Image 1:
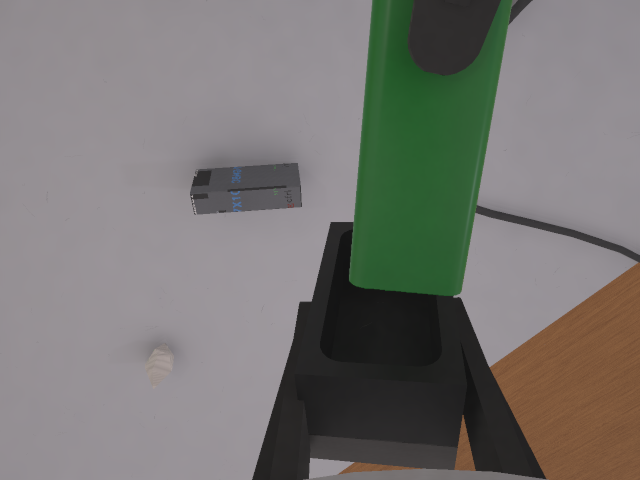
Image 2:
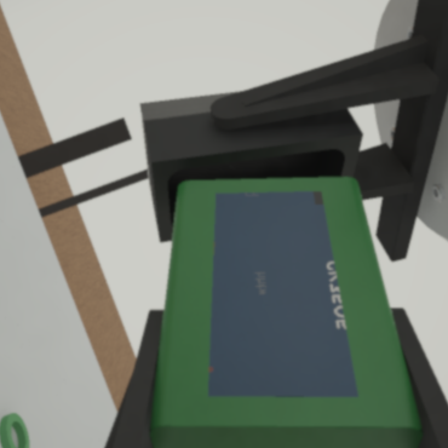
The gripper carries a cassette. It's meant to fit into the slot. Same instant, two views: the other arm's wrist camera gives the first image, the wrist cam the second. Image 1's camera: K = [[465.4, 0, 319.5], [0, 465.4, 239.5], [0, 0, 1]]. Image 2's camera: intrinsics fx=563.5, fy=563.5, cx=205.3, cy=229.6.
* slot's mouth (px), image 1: (382, 283)
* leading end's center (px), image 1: (398, 246)
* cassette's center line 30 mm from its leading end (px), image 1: (417, 88)
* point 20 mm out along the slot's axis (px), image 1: (383, 199)
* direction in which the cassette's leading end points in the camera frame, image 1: [-0.06, 0.94, 0.34]
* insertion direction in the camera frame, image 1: [0.06, 0.85, 0.53]
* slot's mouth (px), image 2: (256, 191)
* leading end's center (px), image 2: (266, 208)
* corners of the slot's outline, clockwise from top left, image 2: (166, 171), (348, 146), (334, 208), (171, 232)
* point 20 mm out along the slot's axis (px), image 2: (278, 250)
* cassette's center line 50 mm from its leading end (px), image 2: (278, 395)
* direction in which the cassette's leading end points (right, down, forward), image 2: [0.04, -0.68, 0.73]
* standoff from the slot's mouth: 9 mm
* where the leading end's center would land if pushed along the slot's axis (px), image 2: (256, 182)
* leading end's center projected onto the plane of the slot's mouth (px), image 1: (397, 284)

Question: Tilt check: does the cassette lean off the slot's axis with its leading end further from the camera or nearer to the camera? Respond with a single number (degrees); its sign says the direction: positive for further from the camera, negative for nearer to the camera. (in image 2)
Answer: 9

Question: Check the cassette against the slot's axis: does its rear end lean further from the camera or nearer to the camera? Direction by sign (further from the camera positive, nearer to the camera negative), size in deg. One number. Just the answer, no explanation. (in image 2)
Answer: -9

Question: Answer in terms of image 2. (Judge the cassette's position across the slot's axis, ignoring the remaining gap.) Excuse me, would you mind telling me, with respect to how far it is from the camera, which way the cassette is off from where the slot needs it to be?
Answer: Too near the camera

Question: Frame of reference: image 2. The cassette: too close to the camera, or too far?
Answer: Too close

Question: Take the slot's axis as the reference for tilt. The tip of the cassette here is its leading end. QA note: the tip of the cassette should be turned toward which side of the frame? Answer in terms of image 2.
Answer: Left

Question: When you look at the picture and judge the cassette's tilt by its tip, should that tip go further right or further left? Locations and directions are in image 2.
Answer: The tip should go further left.

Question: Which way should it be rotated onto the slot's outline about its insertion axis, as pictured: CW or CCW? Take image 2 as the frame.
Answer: CW

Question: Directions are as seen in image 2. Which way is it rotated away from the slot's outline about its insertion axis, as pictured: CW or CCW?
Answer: CCW

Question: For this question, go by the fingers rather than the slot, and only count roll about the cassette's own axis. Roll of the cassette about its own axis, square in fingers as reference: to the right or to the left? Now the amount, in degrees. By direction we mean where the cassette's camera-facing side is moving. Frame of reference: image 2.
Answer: 0 degrees

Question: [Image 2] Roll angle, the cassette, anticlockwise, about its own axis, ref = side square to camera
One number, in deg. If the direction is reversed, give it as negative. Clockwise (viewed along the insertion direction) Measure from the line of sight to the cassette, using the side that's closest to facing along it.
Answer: -4

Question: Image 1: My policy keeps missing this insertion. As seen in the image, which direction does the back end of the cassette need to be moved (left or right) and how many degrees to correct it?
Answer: Left, 5 degrees
